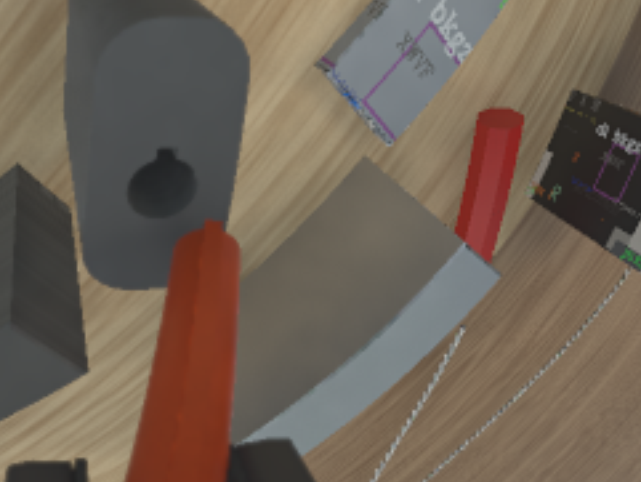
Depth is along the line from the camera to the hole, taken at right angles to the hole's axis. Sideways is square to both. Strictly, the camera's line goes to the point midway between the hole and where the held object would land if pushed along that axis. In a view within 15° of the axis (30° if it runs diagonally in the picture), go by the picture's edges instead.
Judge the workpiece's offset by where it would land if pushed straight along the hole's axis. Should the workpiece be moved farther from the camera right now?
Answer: No
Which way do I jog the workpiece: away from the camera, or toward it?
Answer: toward
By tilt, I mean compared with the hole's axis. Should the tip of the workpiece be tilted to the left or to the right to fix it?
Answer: The tip should be tilted to the left.
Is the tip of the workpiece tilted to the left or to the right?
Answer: The tip is tilted to the right.
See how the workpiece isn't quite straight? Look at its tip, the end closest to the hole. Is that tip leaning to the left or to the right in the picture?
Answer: Right
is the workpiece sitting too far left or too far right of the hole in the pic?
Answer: too far right
